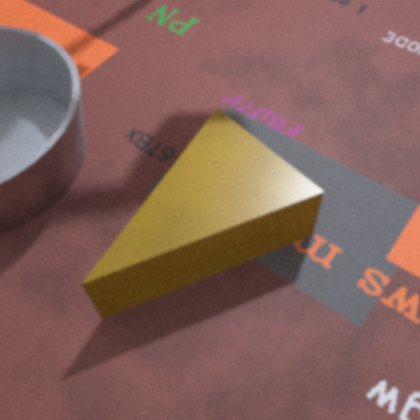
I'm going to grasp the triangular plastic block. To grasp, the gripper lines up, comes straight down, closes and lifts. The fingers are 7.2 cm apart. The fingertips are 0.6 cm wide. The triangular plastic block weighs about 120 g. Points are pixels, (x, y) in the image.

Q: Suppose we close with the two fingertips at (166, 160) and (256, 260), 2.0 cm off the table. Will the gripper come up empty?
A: No
